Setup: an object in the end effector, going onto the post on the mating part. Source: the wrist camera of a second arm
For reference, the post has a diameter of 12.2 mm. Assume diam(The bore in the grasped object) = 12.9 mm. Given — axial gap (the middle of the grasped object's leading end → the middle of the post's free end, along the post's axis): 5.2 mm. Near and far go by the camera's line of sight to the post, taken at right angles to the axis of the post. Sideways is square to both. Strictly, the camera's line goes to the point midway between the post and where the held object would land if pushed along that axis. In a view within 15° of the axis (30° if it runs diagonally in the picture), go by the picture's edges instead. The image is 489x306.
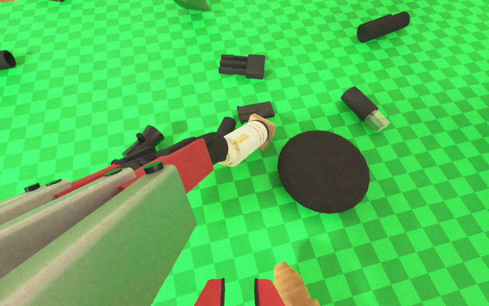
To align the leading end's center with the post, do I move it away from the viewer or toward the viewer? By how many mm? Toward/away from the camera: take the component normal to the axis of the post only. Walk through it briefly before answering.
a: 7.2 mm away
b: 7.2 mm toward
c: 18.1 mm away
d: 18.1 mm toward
Leading end at (215, 146), post at (217, 159)
Gap along the axis ≈ 5.2 mm
Pushed straight on, it lands at (220, 143)
Its miss has a component of 10.4 px toward the viewer
Scale that way ≈ 1.44 px/mm
Offset = 10.4 / 1.44 = 7.2 mm
Answer: a

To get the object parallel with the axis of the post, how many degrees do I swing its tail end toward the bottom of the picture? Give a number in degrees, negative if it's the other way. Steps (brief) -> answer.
Leading end at (215, 146)
10 mm back along its center line: (205, 151)
If it were straight, that would be at (205, 152)
The difference has a component of 1.1 px toward the top of the picture
At about 1.98 px/mm, that's 1.1 / 1.98 = 0.6 mm
Its tail end leans asin(0.6 / 10) = 3° that way, so its leading end points toward the bottom of the picture
Answer: 3

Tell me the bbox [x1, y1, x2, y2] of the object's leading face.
[202, 131, 228, 160]

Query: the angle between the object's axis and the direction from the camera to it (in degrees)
35°

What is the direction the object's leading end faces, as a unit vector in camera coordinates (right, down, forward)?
[0.44, -0.26, 0.86]

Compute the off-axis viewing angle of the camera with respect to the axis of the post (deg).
37°
